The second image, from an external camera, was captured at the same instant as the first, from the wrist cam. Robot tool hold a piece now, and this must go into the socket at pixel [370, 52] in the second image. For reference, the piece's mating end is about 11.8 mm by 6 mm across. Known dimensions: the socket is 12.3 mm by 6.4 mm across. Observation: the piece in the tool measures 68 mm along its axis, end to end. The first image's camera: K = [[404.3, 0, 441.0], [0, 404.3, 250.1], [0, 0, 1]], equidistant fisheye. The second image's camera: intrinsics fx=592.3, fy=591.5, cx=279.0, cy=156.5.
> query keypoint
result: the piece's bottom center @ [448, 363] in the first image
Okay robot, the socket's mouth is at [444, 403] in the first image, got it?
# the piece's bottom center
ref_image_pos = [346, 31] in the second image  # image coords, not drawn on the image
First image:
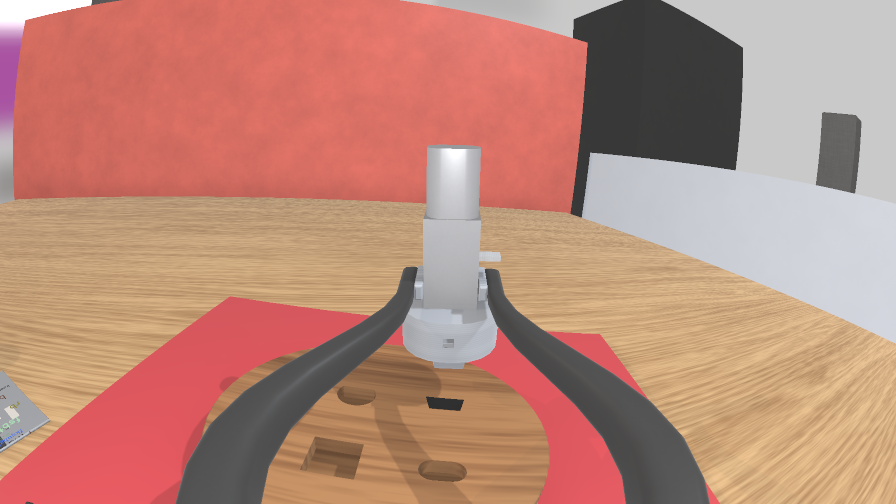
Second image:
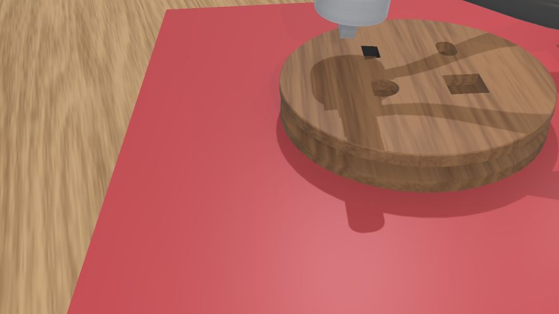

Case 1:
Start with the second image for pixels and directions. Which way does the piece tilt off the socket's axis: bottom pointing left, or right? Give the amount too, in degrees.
7.4° left

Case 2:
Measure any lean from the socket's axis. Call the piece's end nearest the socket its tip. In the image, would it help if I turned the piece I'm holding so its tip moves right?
Yes

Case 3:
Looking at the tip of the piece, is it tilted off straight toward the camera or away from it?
Away

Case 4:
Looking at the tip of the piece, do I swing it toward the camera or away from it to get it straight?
Toward
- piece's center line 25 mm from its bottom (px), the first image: [450, 295]
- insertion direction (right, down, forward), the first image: [-0.09, 0.97, 0.24]
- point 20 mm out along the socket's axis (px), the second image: [373, 4]
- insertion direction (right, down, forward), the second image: [0.04, 0.80, 0.60]
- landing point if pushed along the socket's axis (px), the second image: [345, 53]
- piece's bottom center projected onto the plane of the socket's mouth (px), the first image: [446, 386]
